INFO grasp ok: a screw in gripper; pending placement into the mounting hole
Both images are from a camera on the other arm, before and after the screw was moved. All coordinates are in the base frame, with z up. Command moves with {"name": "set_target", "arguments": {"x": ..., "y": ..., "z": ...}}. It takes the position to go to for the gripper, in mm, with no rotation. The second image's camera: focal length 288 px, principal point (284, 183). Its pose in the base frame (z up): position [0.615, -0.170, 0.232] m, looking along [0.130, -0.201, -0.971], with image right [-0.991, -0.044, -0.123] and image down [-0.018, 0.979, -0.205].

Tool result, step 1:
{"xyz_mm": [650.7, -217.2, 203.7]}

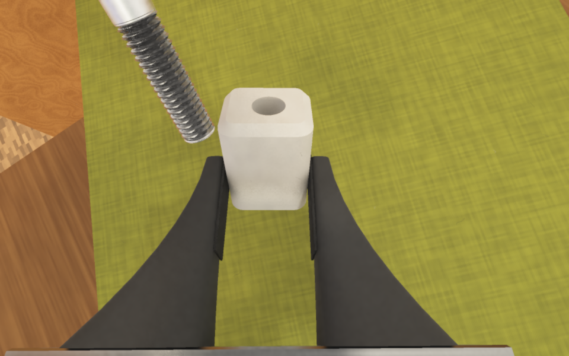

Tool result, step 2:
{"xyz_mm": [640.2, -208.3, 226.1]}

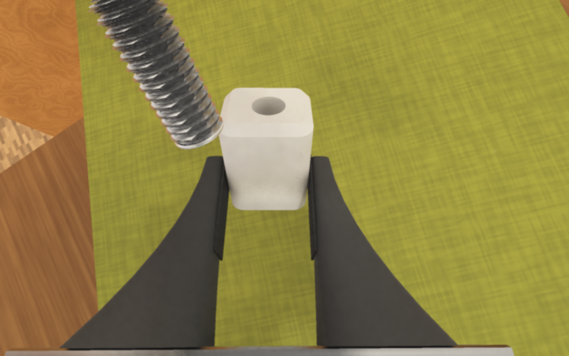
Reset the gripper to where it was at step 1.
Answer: {"name": "set_target", "arguments": {"x": 650.7, "y": -217.2, "z": 203.7}}
